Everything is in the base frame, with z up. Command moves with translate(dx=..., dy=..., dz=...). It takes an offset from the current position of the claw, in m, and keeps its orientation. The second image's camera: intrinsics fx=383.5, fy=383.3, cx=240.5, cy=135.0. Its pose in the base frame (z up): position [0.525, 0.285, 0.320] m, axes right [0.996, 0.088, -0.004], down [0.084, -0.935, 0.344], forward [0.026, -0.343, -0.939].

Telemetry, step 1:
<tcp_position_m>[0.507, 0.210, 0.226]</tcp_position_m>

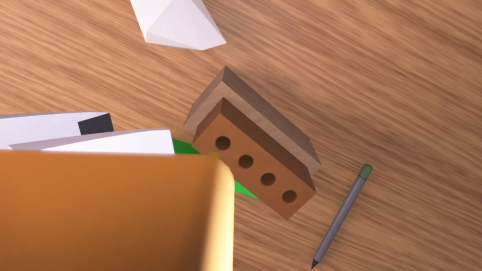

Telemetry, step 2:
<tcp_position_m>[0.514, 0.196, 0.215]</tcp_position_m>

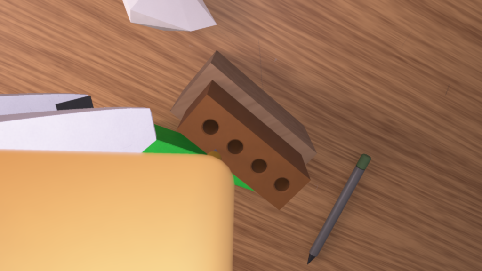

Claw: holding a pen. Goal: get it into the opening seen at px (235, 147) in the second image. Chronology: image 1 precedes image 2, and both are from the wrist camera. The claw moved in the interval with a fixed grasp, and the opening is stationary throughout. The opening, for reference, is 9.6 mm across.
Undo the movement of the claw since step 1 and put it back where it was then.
translate(dx=-0.007, dy=0.014, dz=0.011)

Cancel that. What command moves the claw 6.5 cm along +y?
translate(dx=0.000, dy=0.065, dz=0.000)

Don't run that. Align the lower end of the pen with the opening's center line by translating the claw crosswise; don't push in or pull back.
translate(dx=0.012, dy=0.003, dz=0.000)
